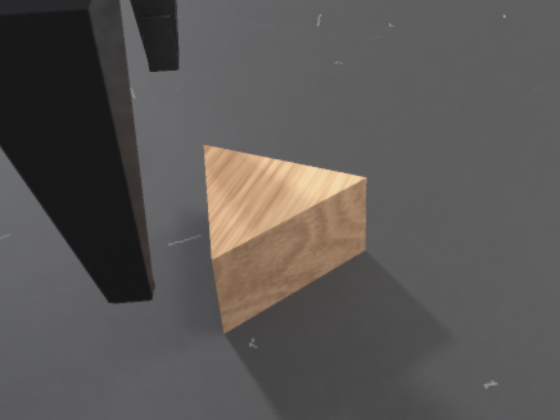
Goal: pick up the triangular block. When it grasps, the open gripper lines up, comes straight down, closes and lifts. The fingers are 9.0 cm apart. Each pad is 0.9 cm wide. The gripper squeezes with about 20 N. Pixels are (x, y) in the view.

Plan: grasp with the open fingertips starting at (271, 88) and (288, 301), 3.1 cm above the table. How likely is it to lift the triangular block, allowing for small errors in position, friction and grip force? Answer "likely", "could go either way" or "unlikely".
unlikely
